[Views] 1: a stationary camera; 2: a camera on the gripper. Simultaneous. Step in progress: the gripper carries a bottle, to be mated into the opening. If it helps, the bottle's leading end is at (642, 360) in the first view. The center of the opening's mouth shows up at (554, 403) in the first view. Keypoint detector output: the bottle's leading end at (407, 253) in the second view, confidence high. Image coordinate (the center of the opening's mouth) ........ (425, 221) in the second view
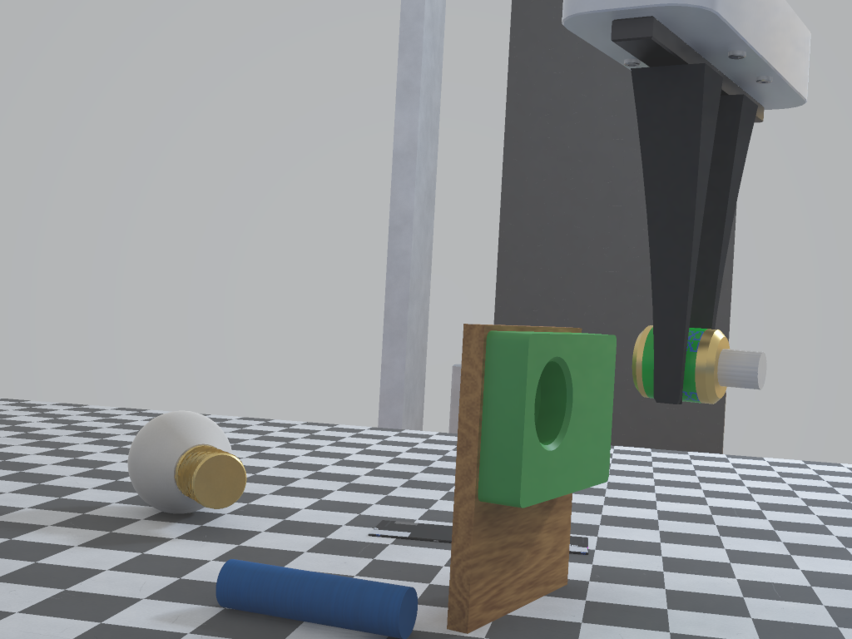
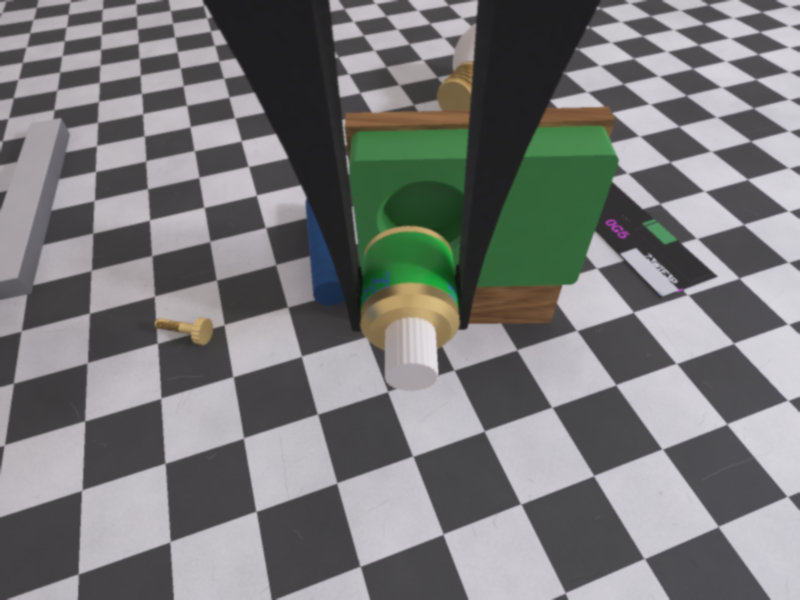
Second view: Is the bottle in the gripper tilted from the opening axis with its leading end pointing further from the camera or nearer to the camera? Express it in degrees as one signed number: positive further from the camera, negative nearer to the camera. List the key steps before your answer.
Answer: Leading end at (407, 253)
30 mm back along its center line: (410, 348)
If it were straight, that would be at (409, 347)
The difference has a component of 0.6 px further from the camera
At about 2.55 px/mm, that's 0.6 / 2.55 = 0.2 mm
Its back end leans asin(0.2 / 30) = 0° that way
Final answer: 0

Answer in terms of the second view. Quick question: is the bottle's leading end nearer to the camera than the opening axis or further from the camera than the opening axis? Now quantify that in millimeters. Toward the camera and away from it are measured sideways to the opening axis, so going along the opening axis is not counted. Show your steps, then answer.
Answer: The second view: leading end at (407, 253), opening at (425, 221)
The first view: leading end at (642, 360), opening at (554, 403)
Let g be the gap along the axis, d the offset away from the second view's camera, and s the offset to the right in the second view
s ≈ -5.6 mm
In the second view it looks 8.3 mm out along the axis: 0.66 g + 0.75 d + 0.02 s = 8.3
In the first view it looks 26.6 mm out along the axis: 0.92 g + 0.05 d + 0.39 s = 26.6
Solving: g = 32.2 mm, d = -17.1 mm
Final answer: 17.1 mm nearer

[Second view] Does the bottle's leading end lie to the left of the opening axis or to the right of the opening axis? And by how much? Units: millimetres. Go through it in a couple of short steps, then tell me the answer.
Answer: Leading end at (407, 253), opening at (425, 221)
Gap along the axis ≈ 32.2 mm
Pushed straight in, it lands at (406, 178)
Its miss has a component of 17.7 px to the left
Scale that way ≈ 3.18 px/mm
Offset = 17.7 / 3.18 = 5.6 mm
Final answer: 5.6 mm left

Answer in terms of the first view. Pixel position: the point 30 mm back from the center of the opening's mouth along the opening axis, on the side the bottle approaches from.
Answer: (638, 412)

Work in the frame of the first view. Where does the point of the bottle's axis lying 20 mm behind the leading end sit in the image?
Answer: (704, 366)

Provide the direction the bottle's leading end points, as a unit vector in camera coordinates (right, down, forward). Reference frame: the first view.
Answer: [-0.86, -0.06, 0.50]

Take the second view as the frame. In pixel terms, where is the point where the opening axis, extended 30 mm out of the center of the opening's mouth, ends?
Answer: (429, 289)

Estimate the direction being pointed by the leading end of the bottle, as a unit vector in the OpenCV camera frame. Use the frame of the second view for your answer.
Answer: [-0.01, -0.77, 0.64]

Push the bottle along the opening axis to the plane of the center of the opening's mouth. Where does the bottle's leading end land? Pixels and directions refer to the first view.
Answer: (549, 354)

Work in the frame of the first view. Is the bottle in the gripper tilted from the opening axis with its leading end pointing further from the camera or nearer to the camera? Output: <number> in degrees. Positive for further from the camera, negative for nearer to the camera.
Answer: 0
